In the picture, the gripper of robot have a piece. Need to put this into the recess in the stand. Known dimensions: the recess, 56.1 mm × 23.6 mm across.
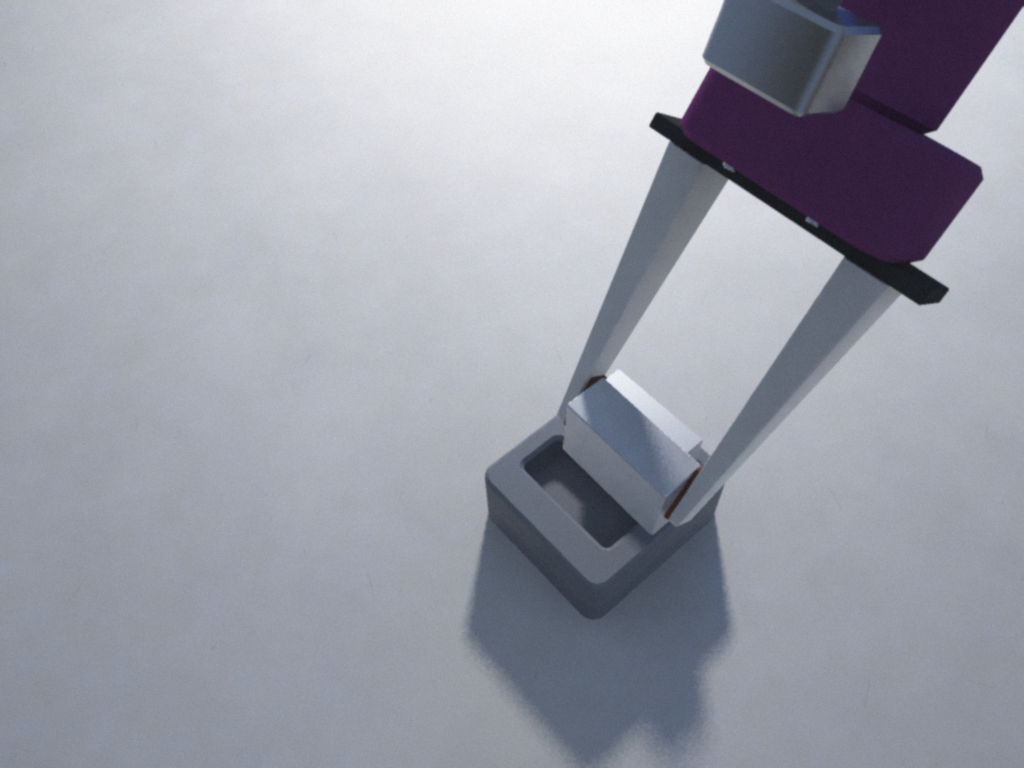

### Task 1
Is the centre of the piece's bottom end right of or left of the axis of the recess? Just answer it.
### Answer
right
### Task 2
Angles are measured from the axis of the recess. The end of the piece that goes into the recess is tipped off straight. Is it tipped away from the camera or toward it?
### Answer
away
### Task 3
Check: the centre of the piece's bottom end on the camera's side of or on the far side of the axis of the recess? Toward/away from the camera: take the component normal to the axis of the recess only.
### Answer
camera's side
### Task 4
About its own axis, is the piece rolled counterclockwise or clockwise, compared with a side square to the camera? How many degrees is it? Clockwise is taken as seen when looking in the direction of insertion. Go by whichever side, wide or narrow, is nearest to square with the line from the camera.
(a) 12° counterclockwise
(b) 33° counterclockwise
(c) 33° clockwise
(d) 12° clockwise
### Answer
c
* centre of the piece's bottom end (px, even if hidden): (622, 476)
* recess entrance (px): (581, 490)
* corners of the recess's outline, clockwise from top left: (521, 465), (558, 436), (644, 516), (606, 548)
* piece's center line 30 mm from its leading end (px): (631, 441)
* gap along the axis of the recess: 35.4 mm
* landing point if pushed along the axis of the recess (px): (616, 515)
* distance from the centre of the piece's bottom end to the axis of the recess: 19.9 mm
